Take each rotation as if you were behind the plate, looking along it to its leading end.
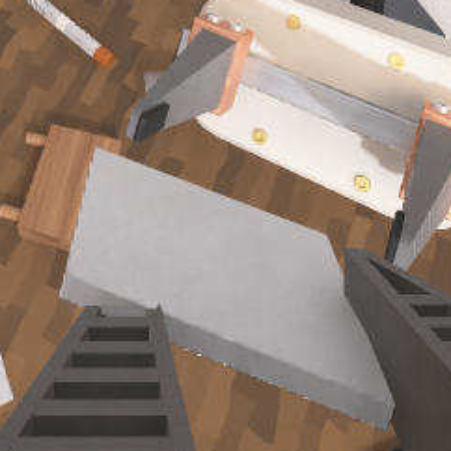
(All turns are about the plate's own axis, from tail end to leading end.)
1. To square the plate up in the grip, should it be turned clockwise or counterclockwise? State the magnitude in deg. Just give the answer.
18° counterclockwise

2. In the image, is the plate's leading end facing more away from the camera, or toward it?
Away
